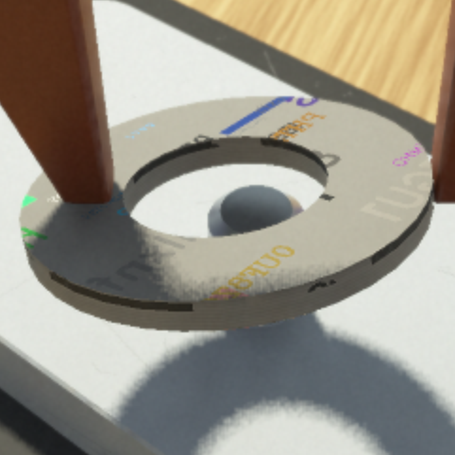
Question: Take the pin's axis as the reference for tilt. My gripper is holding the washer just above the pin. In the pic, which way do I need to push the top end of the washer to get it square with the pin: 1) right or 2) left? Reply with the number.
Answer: 1
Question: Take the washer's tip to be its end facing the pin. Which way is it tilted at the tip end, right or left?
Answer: right
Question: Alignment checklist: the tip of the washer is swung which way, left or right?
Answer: right
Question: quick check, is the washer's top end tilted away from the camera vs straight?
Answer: yes
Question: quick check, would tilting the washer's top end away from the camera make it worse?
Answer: yes
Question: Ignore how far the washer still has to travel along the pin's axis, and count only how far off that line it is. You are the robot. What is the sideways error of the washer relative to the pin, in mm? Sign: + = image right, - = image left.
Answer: -3.8 mm
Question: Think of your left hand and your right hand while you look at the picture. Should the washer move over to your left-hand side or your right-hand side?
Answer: It should move over to the right-hand side.
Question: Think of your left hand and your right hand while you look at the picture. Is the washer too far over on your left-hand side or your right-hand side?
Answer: It's too far over on the left-hand side.
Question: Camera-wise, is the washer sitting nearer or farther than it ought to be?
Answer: nearer
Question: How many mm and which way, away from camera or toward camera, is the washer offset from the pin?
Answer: 14.8 mm toward the camera.
